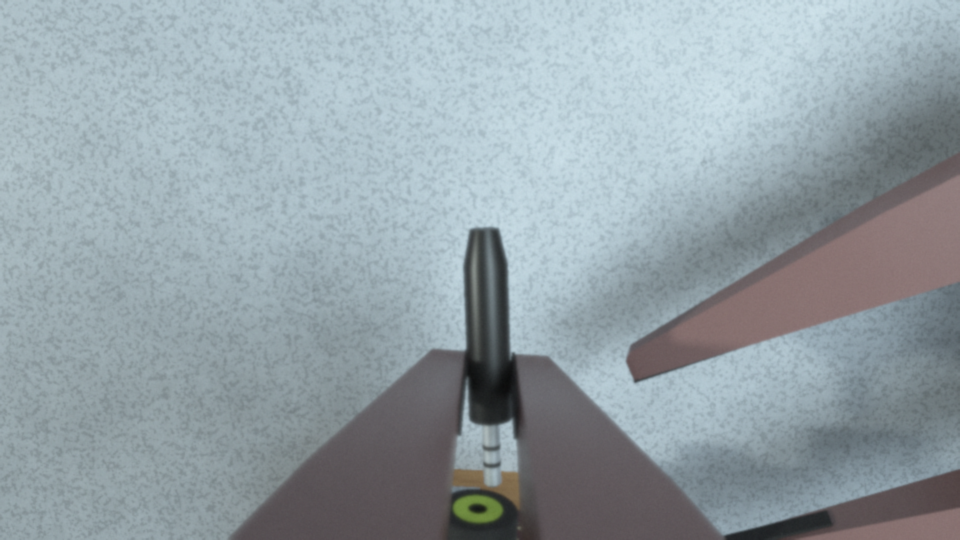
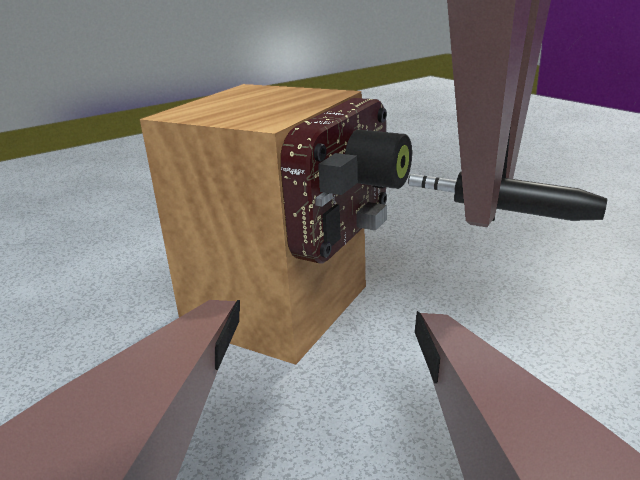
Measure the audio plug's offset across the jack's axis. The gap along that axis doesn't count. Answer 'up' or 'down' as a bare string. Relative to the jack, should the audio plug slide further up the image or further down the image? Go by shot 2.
up

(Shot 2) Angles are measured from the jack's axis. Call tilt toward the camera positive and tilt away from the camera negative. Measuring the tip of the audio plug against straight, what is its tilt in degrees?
+6°

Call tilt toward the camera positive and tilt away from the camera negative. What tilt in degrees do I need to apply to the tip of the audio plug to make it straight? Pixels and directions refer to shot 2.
-6°

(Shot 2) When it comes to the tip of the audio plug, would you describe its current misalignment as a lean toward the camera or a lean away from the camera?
Toward

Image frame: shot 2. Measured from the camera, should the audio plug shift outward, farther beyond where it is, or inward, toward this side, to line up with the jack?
Outward

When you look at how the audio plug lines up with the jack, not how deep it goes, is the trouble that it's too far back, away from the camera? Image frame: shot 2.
No
